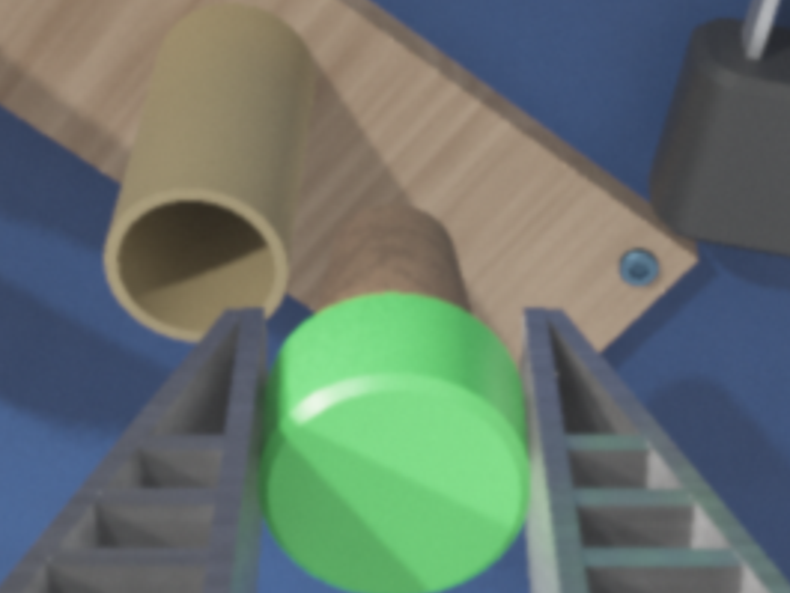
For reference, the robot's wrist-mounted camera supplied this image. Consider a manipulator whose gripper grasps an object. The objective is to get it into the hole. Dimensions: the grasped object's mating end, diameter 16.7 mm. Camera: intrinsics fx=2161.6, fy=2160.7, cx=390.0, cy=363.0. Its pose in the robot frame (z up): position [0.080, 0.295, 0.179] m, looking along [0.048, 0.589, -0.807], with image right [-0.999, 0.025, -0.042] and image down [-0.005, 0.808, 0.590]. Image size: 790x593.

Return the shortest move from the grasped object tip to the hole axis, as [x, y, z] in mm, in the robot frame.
[22.0, 8.3, 0.0]
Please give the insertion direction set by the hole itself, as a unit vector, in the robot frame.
[0.00, 0.00, -1.00]
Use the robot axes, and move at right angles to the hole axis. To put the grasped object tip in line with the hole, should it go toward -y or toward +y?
+y
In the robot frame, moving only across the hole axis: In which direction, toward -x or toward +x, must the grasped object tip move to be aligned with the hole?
+x
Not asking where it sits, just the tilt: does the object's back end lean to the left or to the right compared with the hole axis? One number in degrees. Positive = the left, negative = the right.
-2
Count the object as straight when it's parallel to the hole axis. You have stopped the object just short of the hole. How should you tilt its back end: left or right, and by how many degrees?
Left, 2°
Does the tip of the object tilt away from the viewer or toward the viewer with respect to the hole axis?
away
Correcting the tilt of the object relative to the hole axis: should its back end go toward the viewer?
no
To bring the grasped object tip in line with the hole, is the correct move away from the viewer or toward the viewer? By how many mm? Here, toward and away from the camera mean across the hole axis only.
12 mm away
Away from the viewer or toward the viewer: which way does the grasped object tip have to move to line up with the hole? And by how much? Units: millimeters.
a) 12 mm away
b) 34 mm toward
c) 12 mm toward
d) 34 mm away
a
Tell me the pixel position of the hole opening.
(196, 267)
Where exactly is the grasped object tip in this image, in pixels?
(393, 259)
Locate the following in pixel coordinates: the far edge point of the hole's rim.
(189, 331)
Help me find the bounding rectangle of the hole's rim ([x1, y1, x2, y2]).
[117, 199, 275, 331]
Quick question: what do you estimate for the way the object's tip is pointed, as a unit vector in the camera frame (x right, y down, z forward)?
[0.00, -0.53, 0.85]
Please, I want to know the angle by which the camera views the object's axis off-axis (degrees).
29
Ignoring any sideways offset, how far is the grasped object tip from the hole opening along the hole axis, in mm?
11 mm
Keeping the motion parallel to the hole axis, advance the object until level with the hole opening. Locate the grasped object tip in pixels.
(397, 201)
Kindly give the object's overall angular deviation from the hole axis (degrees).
5
